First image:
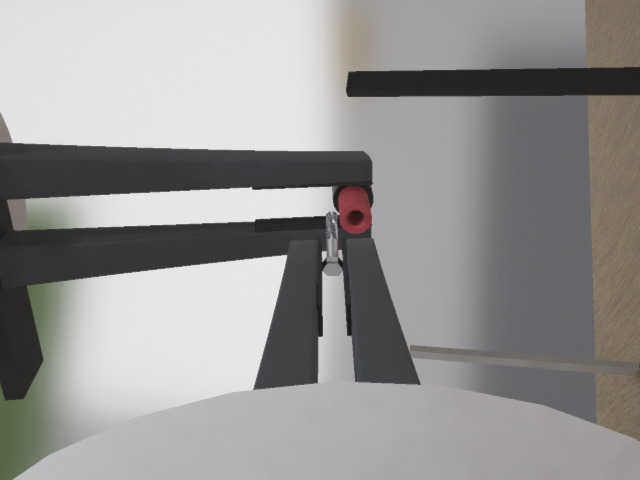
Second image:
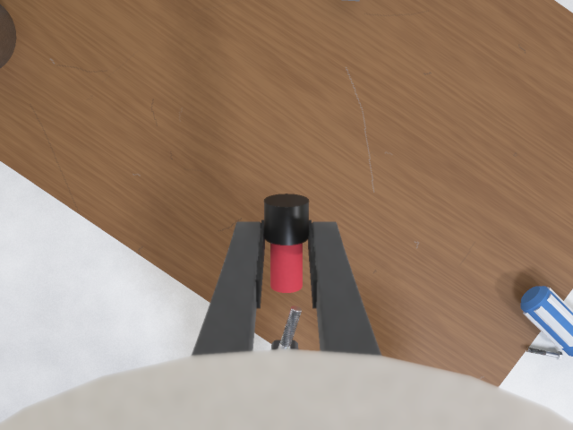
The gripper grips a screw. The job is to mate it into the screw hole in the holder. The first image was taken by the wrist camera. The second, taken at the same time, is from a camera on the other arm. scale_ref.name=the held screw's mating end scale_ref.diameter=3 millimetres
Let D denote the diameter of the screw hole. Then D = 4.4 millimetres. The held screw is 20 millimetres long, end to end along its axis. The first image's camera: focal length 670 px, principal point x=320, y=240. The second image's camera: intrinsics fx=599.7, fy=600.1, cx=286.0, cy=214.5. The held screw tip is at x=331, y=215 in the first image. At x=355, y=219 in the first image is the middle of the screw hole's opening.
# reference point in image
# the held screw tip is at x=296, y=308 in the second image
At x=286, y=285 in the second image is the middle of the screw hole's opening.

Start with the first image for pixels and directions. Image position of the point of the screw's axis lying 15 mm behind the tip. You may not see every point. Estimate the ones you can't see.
x=332, y=254
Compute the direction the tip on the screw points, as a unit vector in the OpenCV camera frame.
[0.00, -0.65, 0.76]
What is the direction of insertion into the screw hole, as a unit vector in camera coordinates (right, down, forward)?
[-0.01, -0.42, 0.91]
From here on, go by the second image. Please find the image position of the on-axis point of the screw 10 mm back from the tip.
x=286, y=341
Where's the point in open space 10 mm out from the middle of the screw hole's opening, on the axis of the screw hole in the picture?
x=286, y=319
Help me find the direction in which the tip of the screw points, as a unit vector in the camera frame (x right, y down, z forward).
[0.27, -0.92, -0.30]
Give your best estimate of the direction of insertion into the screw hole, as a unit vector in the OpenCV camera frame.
[0.00, -0.95, -0.32]
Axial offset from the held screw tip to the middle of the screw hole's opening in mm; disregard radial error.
3.3 mm
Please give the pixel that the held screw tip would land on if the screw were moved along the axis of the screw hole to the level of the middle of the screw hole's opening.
x=296, y=296
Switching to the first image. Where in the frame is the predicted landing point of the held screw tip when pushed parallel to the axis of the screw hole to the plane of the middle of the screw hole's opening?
x=331, y=210
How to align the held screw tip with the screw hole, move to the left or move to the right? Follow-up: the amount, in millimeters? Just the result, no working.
6.2 mm right
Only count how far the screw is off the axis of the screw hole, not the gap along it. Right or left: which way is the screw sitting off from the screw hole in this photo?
left
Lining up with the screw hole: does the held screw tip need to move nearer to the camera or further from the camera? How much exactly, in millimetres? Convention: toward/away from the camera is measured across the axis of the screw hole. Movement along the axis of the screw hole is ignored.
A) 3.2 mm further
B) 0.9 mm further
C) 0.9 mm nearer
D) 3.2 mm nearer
A
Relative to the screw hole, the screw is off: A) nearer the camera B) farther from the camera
A
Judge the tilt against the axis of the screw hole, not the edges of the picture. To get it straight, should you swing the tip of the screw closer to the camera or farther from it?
farther
